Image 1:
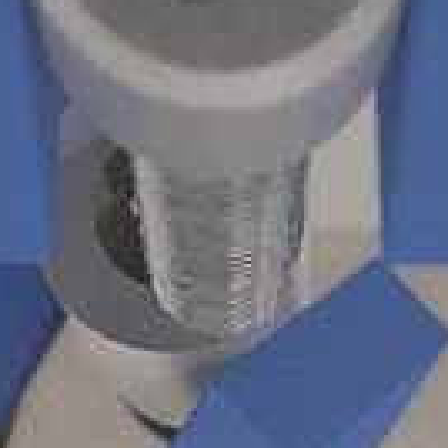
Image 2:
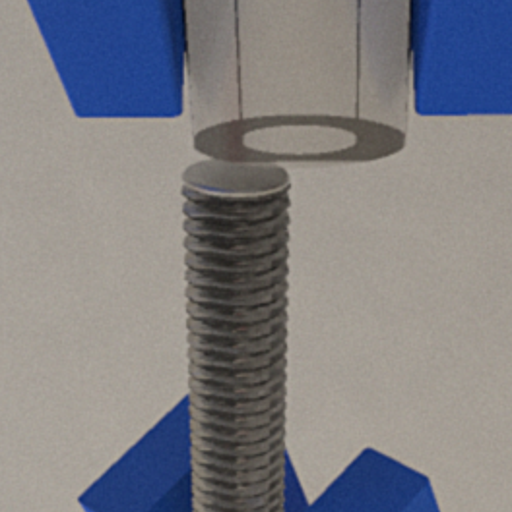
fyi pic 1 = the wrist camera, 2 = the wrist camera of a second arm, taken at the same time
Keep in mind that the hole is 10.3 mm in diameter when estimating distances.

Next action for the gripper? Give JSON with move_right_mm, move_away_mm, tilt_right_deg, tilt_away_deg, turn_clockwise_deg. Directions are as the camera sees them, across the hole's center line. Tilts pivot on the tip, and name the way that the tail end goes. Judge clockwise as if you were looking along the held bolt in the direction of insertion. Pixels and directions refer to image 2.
{"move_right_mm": 5.7, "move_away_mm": 0.2, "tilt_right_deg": 2, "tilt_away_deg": -3, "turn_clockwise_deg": 0}
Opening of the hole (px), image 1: [166, 210]
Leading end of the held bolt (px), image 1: [220, 263]
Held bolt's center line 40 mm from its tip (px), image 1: [218, 49]
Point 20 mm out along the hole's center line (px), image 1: [136, 115]
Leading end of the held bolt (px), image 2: [236, 172]
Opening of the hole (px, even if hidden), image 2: [299, 139]
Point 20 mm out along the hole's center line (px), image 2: [302, 349]
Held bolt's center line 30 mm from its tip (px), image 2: [238, 460]
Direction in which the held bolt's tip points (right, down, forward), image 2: [0.04, -0.82, -0.57]
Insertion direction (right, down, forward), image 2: [0.00, -0.85, -0.53]
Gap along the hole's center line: 0.3 cm
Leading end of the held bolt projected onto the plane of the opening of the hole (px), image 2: [234, 140]
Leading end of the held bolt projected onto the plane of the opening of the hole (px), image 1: [222, 273]
